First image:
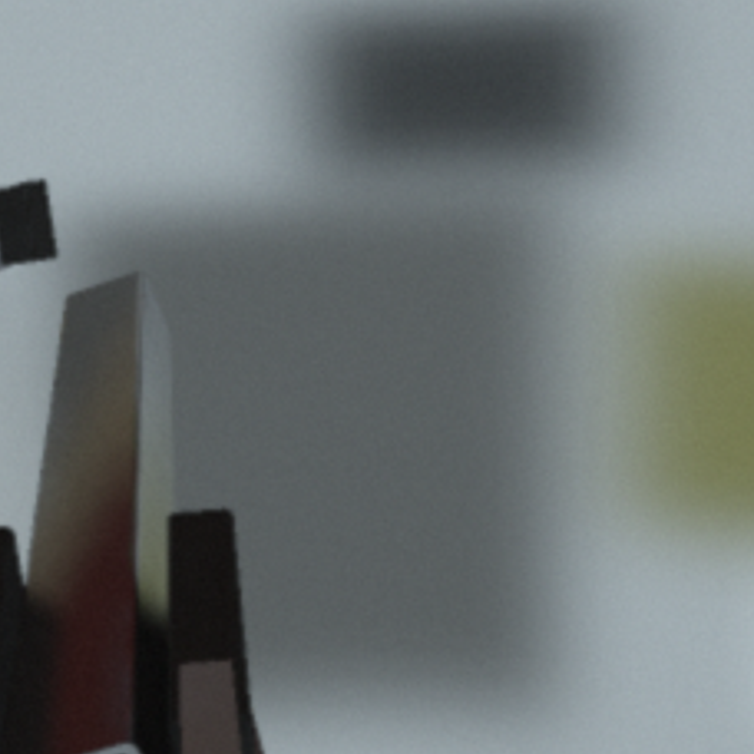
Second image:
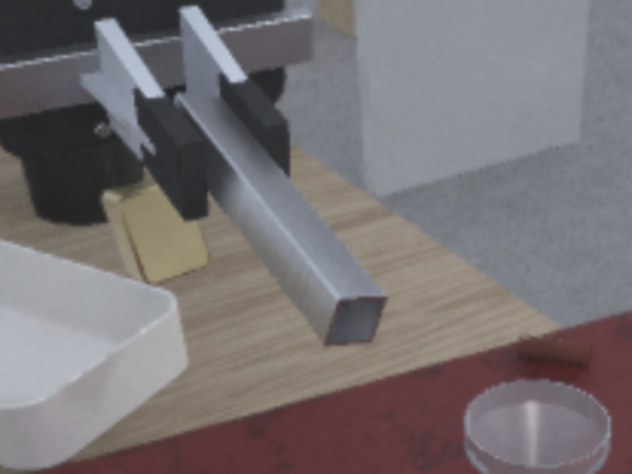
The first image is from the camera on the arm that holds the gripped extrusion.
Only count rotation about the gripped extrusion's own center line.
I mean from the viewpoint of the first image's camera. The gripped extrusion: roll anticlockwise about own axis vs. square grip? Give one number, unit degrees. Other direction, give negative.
15.8
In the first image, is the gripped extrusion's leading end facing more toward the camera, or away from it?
Away
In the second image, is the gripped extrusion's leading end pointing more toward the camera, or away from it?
Toward
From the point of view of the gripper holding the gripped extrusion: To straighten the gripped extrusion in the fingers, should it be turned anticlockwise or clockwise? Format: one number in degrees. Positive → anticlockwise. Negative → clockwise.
-15.8
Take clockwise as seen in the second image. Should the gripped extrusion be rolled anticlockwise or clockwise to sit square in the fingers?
Anticlockwise
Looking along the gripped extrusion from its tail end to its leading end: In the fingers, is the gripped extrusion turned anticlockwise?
Yes
